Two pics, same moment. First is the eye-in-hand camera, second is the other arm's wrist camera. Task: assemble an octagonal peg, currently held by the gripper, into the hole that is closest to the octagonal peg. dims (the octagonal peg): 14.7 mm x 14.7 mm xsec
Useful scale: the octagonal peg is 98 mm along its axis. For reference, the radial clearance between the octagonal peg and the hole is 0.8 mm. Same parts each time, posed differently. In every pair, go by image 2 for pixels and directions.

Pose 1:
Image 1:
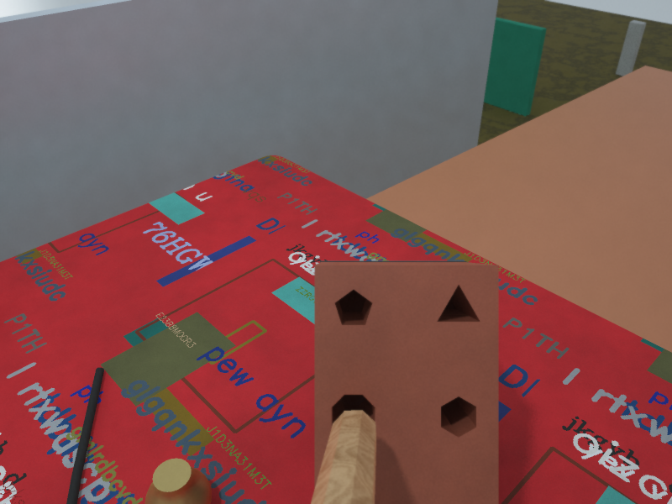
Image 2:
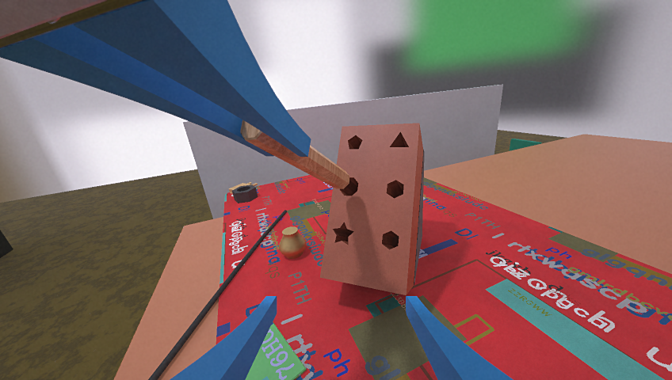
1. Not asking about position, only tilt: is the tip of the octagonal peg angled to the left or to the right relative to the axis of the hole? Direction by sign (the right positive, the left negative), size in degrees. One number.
4
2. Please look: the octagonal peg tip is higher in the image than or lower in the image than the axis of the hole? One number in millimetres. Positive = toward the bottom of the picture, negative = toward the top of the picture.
0
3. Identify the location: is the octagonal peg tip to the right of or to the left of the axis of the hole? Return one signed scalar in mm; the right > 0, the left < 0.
0
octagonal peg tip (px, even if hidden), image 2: (341, 180)
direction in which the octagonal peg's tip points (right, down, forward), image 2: [0.41, 0.23, 0.88]

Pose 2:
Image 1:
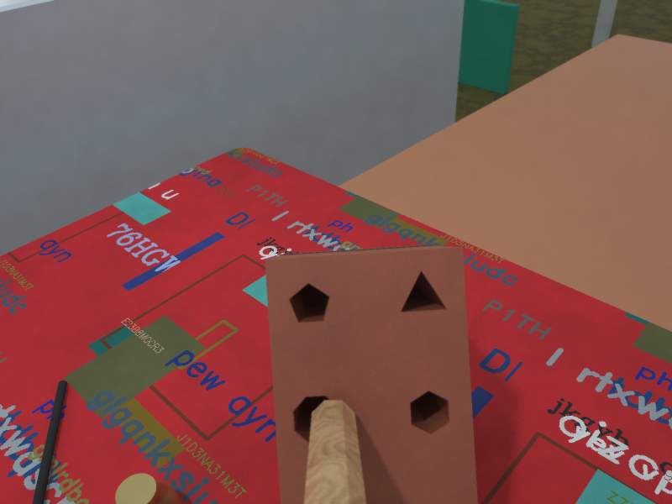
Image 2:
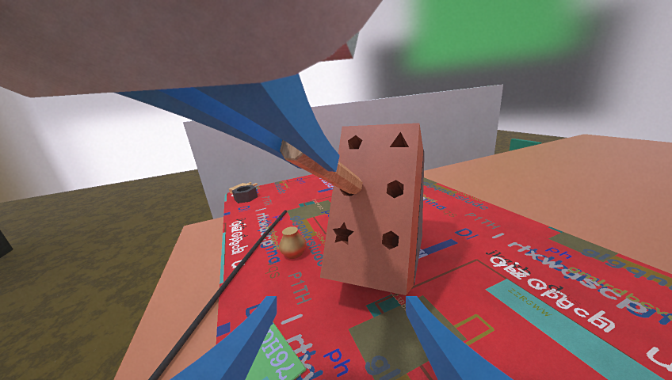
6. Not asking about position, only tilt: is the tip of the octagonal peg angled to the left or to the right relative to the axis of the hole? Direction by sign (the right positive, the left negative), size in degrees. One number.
0
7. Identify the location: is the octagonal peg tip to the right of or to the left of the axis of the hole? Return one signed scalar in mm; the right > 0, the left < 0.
6
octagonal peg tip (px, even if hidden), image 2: (354, 185)
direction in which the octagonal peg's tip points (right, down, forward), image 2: [0.35, 0.19, 0.92]

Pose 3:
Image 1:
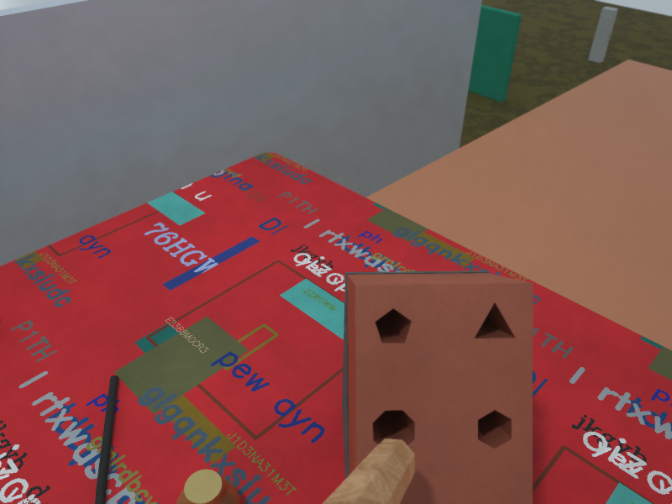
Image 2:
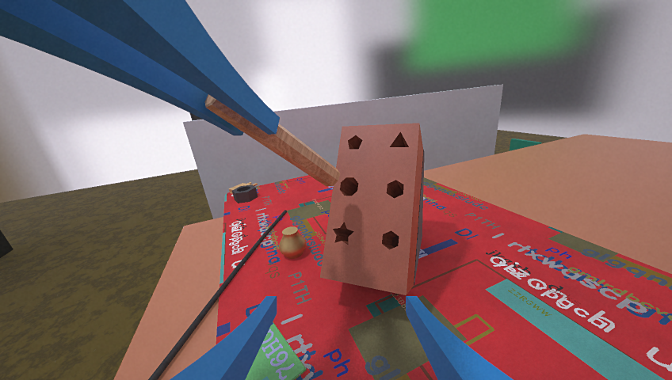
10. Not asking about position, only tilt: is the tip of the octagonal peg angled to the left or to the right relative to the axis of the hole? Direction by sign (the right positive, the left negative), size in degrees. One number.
14
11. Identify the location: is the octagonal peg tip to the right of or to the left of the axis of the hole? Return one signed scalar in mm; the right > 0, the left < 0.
-4
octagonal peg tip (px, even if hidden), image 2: (332, 178)
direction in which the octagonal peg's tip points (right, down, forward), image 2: [0.56, 0.40, 0.72]

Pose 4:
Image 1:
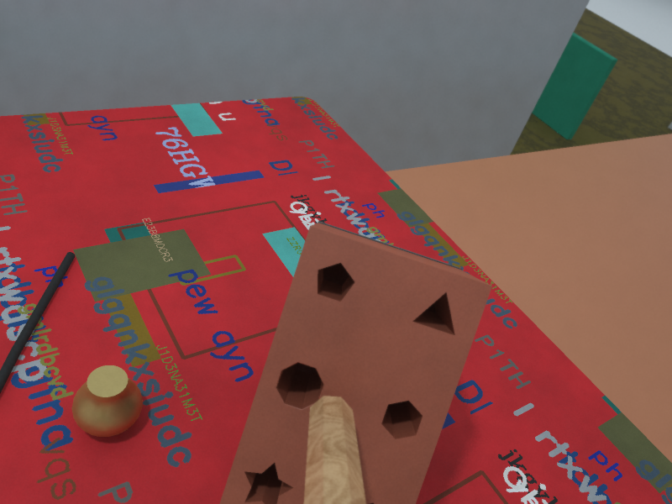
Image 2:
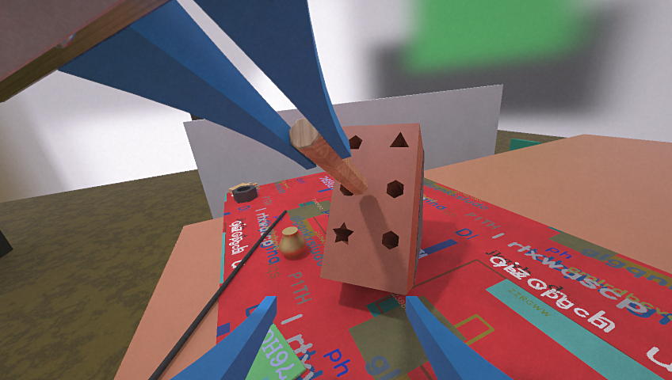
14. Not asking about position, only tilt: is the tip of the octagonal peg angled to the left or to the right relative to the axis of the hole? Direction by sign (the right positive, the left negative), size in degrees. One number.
-3
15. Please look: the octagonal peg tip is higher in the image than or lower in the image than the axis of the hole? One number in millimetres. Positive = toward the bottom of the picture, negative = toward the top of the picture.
4
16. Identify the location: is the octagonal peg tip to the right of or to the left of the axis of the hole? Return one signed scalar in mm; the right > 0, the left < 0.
13
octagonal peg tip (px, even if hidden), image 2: (358, 186)
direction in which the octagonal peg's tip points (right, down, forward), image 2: [0.31, 0.24, 0.92]
